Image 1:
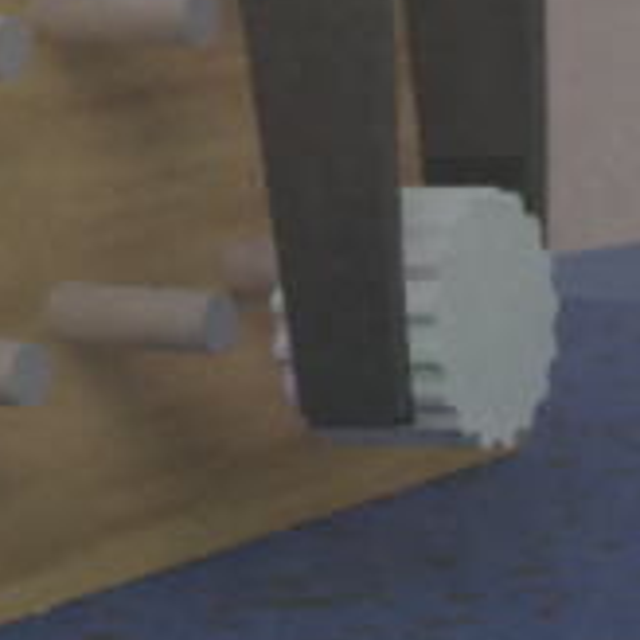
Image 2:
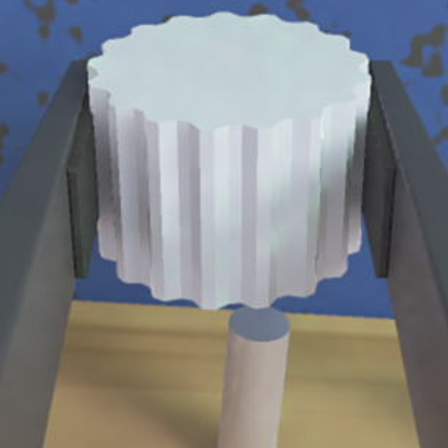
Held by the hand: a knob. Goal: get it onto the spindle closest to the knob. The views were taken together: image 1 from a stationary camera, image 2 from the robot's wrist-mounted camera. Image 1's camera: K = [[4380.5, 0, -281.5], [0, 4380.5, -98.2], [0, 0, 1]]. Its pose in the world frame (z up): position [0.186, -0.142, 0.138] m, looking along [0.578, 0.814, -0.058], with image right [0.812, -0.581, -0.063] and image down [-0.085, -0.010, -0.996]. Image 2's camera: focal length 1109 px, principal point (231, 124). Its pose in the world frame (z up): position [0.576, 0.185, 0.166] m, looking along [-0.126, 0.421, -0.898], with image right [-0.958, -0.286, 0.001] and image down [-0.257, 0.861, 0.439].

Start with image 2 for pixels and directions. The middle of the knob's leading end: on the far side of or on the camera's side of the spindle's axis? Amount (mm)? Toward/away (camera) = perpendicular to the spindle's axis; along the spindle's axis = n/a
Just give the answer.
camera's side, 2 mm
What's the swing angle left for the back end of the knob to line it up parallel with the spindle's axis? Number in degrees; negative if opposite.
-4
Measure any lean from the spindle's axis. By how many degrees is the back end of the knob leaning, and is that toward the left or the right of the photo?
4°, toward the left.
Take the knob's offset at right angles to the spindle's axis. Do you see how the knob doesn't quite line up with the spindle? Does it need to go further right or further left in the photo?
It needs to go further right.
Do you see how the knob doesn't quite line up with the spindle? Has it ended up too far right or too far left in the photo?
It's ended up too far left.
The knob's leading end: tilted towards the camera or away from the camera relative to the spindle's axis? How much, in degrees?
away, 2 deg
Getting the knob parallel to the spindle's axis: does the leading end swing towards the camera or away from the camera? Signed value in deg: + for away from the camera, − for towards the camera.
-2
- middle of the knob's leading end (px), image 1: (337, 314)
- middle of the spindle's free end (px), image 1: (220, 323)
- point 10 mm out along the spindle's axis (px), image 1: (287, 328)
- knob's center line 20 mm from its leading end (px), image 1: (482, 317)
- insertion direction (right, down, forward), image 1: [-0.74, 0.01, 0.67]
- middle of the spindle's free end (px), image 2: (259, 323)
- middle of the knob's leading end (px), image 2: (229, 230)
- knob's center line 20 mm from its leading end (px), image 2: (229, 80)
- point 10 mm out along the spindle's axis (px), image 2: (266, 256)
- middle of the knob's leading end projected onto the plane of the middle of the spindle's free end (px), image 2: (221, 326)
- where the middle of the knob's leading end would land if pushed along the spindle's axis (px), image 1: (242, 308)
